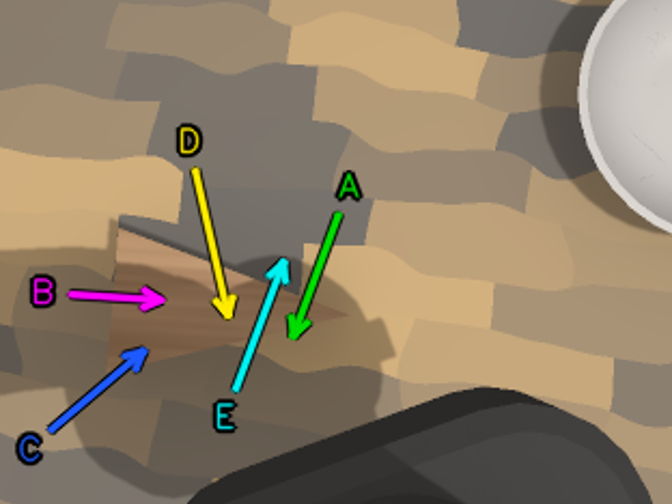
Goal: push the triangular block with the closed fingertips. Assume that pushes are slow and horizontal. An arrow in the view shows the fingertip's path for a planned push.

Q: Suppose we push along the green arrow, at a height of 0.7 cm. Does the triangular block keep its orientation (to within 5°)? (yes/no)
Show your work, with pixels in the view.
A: The push goes from (338, 215) to (293, 335).
In the view, it goes mostly down.
The center of mass is at (196, 304).
The push's line passes right of the center of mass.
Pushing down, right of the center of mass, turns it clockwise.
Answer: no
